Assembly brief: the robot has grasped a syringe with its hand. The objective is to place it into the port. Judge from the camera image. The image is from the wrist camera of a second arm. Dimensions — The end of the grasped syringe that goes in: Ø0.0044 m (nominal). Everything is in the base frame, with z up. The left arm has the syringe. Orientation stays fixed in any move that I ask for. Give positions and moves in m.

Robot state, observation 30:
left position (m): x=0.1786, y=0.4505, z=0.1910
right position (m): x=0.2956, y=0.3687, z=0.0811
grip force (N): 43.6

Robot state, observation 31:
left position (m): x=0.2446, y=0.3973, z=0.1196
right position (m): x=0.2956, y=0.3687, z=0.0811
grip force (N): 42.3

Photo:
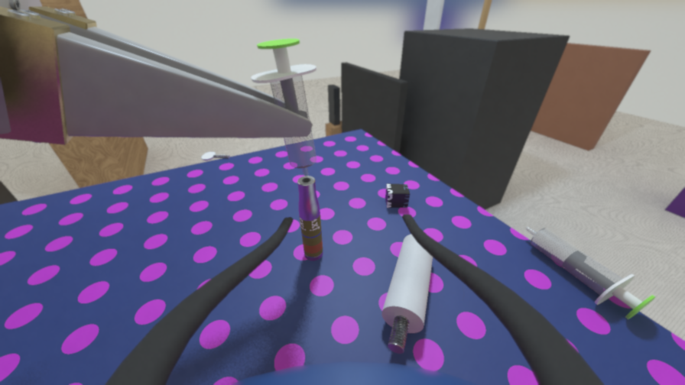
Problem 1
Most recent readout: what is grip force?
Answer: 42.3 N

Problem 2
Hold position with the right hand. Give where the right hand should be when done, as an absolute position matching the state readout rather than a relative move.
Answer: x=0.2956, y=0.3687, z=0.0811
